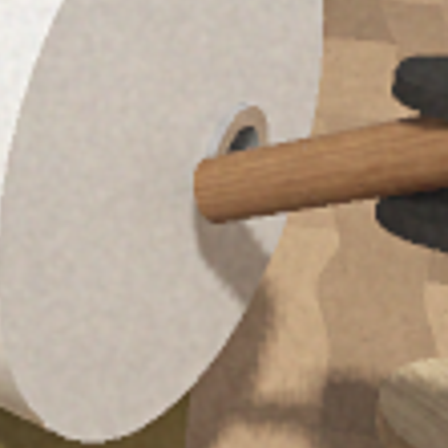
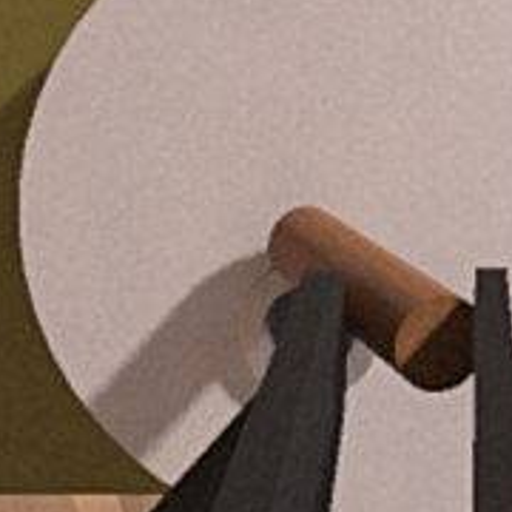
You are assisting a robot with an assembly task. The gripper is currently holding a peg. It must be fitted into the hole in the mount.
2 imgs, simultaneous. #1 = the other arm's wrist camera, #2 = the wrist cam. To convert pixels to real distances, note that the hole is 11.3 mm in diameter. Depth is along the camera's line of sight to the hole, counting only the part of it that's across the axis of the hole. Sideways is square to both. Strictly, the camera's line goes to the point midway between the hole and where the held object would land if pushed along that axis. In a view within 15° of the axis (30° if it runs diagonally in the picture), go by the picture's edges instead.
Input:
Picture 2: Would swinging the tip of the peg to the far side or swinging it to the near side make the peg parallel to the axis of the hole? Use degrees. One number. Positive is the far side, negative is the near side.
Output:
-11.3

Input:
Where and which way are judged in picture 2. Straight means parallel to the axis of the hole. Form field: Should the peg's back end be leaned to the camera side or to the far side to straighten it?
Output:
The back end should be leaned 11.3° to the far side.

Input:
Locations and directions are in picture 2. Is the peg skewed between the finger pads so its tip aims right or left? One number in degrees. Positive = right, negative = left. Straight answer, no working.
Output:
-25.4

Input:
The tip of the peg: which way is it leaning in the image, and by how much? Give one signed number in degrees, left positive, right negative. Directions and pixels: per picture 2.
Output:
22.9°

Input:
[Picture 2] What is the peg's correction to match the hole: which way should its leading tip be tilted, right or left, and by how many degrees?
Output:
Right, 22.9 degrees

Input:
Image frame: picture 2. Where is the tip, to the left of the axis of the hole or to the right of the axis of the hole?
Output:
left

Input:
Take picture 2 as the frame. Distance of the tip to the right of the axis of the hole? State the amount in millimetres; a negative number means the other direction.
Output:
-4.7

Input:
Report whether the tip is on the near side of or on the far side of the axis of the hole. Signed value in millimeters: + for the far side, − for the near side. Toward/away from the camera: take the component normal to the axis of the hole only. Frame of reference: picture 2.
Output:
-10.4

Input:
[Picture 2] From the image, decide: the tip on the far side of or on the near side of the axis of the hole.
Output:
near side
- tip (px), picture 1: [212, 190]
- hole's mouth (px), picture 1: [240, 164]
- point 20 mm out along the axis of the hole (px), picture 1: [368, 203]
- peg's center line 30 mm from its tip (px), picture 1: [411, 154]
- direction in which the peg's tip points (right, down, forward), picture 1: [-0.78, 0.21, 0.58]
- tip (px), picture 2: [304, 243]
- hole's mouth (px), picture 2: [308, 331]
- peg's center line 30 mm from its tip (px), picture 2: [400, 314]
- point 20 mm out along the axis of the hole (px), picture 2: [284, 392]
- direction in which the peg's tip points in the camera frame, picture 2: [-0.42, -0.12, 0.90]
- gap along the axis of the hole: 2.1 mm
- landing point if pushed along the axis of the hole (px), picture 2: [307, 239]
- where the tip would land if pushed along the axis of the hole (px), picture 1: [199, 186]

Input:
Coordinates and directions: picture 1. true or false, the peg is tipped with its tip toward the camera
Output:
false

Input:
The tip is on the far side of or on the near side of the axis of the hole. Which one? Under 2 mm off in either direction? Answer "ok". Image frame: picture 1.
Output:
near side

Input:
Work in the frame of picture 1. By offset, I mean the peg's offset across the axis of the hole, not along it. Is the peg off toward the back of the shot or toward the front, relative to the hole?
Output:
Toward the front
